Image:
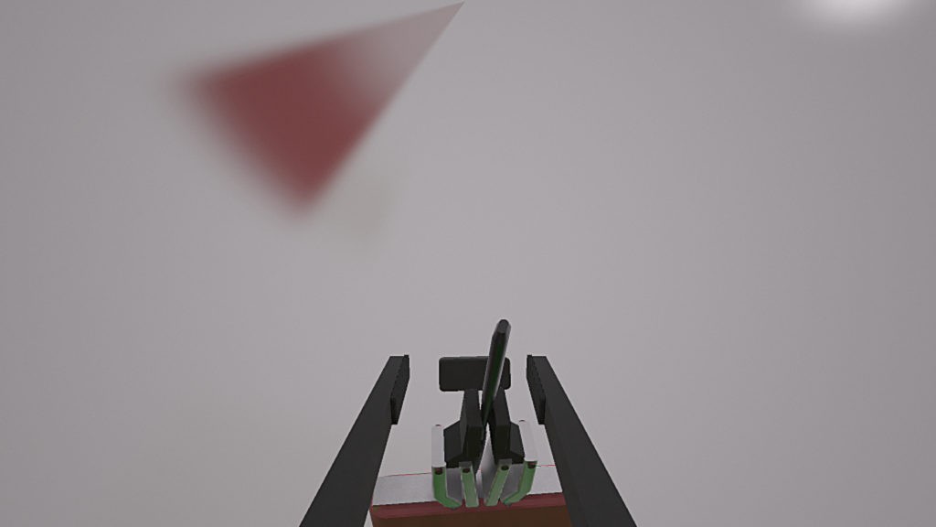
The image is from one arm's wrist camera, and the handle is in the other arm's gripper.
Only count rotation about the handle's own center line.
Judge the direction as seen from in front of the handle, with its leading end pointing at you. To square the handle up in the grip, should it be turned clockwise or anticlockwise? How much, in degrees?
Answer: 23 degrees anticlockwise
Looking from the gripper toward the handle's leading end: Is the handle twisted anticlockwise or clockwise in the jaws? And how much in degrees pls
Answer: 23 degrees anticlockwise
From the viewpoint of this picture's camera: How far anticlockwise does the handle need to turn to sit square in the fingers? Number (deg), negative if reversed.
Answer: 23
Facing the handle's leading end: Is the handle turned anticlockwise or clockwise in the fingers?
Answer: Clockwise
